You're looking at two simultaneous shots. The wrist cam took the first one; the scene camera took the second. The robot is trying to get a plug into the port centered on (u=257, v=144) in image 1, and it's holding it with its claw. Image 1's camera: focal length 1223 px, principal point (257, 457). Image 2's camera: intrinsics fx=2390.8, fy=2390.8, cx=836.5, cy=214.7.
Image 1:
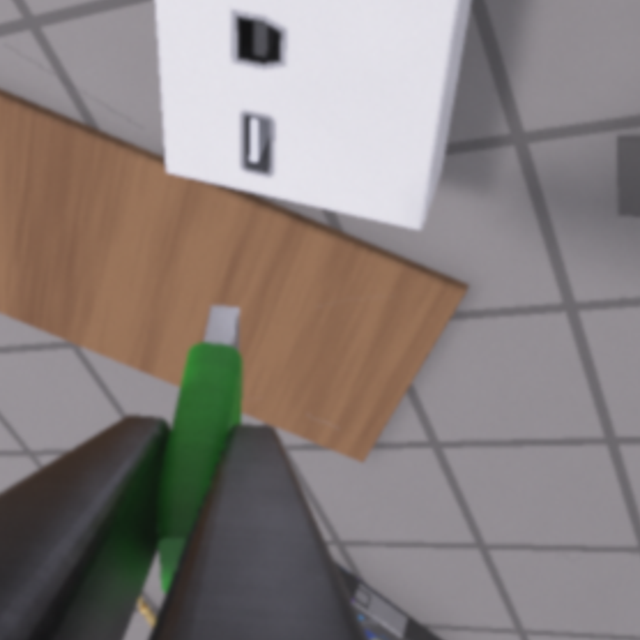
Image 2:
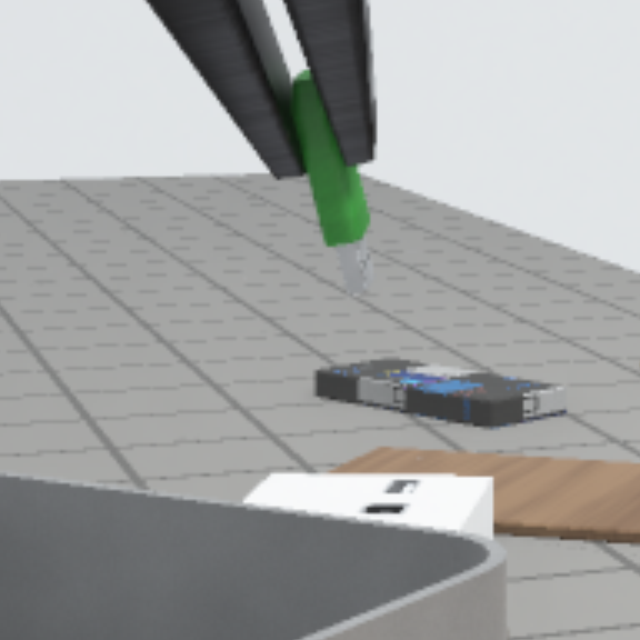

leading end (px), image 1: (225, 335)
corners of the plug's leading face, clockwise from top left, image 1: (211, 304), (239, 306), (239, 364), (212, 362)
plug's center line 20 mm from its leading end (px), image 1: (208, 422)
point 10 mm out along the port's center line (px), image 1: (240, 180)
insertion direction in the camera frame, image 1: [0.30, -0.78, 0.55]
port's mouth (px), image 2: (402, 486)
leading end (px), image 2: (361, 286)
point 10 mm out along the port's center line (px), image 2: (401, 441)
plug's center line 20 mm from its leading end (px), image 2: (340, 199)
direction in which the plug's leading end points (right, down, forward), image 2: [0.18, 0.95, 0.26]
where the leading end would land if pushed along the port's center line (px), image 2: (363, 485)
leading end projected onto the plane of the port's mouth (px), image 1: (303, 158)

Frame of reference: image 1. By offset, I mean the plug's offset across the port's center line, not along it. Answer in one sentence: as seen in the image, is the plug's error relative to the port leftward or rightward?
Its error is rightward.

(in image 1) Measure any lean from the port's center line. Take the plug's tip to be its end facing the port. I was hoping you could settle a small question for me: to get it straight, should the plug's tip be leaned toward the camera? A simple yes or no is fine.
Yes

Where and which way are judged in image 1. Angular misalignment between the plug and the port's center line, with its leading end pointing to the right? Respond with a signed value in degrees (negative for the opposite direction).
-8

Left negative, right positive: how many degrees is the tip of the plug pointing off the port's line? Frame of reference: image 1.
-8°

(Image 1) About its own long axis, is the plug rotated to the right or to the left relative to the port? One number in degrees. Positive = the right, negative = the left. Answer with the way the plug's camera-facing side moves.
-2

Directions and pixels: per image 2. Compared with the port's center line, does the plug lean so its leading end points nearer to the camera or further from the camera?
further

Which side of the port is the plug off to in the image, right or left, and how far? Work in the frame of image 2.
Left, 8.3 mm

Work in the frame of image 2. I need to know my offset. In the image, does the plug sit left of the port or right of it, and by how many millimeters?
Left of it, 8.3 mm

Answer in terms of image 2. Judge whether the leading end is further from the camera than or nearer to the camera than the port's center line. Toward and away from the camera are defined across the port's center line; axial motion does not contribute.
further

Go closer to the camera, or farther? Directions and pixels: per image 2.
Closer.
